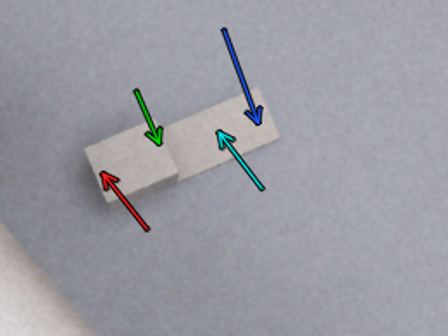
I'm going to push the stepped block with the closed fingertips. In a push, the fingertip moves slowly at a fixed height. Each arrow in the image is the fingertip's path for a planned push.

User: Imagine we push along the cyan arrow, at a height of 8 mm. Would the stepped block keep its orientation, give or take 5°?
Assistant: No

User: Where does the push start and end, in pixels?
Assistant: From [262, 188] to [219, 132]
